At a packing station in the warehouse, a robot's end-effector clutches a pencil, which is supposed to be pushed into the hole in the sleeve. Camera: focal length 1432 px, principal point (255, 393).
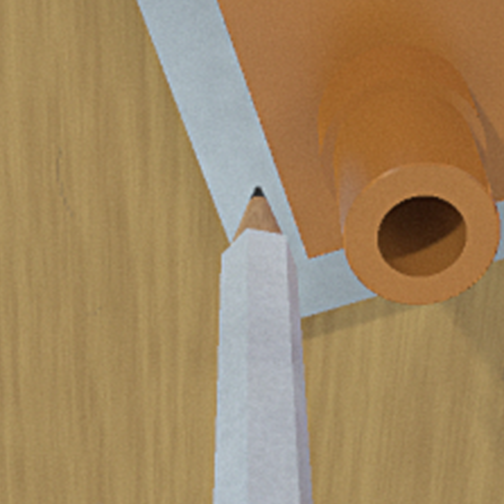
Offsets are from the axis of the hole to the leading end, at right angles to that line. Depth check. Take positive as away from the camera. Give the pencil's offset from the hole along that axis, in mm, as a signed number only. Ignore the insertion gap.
-12.8

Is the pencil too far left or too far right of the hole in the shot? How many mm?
Left, 22.4 mm
